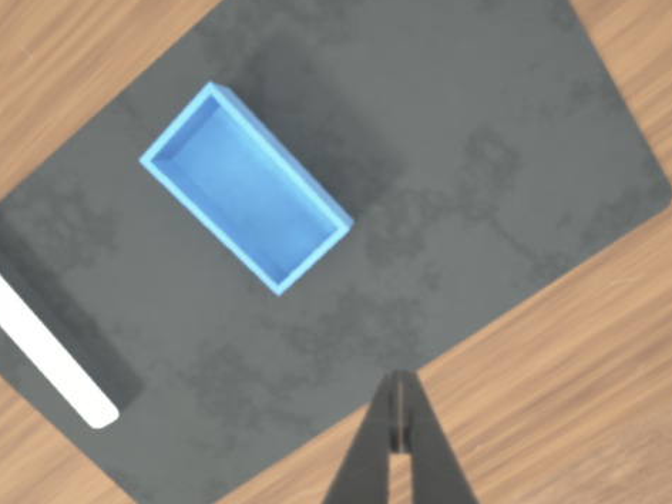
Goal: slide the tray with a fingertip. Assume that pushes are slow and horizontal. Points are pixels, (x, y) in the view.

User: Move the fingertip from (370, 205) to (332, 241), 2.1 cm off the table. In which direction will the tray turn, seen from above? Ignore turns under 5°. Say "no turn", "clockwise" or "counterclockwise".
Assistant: clockwise
